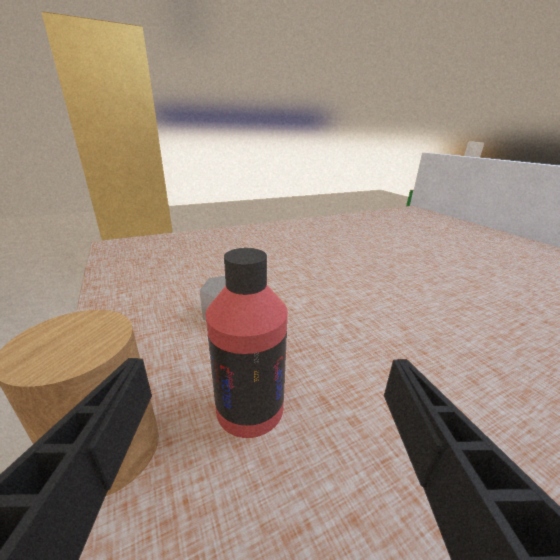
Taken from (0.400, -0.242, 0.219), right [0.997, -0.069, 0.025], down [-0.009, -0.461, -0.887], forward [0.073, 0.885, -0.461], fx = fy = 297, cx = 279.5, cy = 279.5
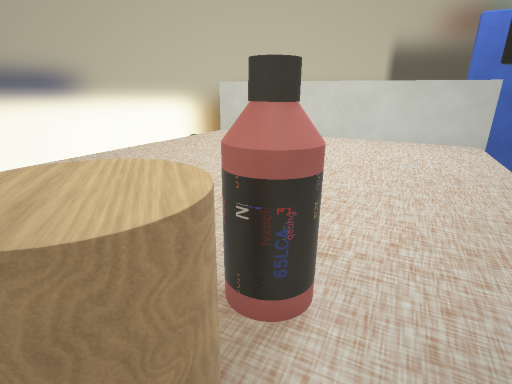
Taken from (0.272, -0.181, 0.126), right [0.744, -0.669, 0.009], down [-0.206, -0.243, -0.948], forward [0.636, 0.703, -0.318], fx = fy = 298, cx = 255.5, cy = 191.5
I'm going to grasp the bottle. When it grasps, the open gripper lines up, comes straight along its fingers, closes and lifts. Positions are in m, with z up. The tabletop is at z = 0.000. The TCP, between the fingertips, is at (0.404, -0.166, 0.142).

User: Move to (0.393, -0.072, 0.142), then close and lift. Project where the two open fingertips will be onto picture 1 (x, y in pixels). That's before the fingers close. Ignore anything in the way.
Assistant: (180, 262) and (313, 264)

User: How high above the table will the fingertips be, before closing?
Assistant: 0.142 m

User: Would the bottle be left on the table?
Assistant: Yes
